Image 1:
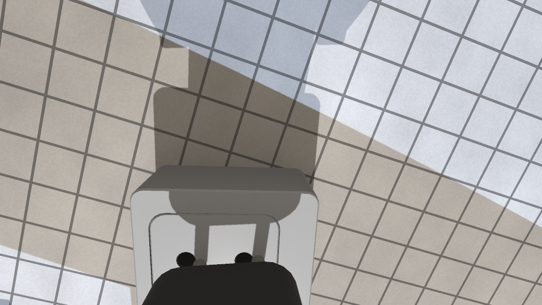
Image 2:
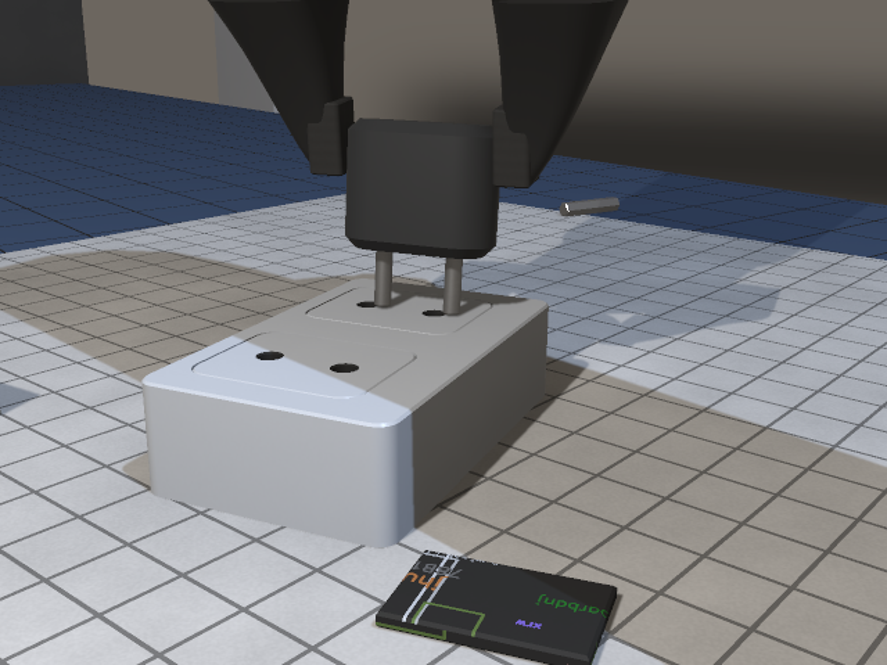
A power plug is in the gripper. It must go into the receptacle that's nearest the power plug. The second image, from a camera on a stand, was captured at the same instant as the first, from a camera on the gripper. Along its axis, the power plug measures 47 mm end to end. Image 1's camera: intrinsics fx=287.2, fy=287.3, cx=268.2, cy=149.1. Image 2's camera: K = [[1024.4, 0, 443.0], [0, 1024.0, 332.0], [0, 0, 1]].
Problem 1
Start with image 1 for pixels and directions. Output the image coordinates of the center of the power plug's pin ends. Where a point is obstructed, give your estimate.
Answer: (229, 262)

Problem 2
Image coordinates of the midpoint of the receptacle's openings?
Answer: (215, 260)

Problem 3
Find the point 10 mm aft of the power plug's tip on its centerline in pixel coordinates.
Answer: (227, 280)

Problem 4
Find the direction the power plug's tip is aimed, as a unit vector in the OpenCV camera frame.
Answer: [-0.07, -0.14, 0.99]

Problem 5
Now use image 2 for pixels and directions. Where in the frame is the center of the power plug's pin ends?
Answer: (416, 309)

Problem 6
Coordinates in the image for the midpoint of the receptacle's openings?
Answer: (400, 308)

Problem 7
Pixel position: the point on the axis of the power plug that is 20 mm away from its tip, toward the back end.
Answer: (420, 232)

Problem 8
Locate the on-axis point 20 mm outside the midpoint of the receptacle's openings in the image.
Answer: (400, 233)

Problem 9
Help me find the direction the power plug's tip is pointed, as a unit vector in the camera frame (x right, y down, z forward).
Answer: [-0.05, 0.98, 0.21]

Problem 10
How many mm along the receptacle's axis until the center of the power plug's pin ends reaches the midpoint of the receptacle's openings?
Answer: 0.4 mm

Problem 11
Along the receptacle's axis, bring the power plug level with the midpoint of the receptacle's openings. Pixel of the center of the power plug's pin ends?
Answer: (416, 311)

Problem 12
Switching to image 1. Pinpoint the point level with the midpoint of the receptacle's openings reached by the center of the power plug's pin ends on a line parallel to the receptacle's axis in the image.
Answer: (229, 261)

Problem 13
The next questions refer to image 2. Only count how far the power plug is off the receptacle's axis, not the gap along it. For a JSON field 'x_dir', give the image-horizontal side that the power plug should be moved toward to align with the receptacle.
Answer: left

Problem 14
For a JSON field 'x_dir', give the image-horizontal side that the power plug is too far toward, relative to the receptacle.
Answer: right

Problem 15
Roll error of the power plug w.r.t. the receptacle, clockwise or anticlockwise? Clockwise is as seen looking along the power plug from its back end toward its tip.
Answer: Anticlockwise

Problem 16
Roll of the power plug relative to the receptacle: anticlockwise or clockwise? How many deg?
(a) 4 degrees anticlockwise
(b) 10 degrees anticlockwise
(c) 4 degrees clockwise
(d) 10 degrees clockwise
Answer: a

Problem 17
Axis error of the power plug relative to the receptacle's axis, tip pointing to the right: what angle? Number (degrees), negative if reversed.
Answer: -3

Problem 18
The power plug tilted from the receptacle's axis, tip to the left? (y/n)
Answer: Yes

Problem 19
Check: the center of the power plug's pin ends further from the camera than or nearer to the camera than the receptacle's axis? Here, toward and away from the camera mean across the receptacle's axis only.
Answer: Nearer

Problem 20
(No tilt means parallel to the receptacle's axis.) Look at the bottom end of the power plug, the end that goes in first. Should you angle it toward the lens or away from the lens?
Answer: away

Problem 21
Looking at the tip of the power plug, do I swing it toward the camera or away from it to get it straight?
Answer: Away
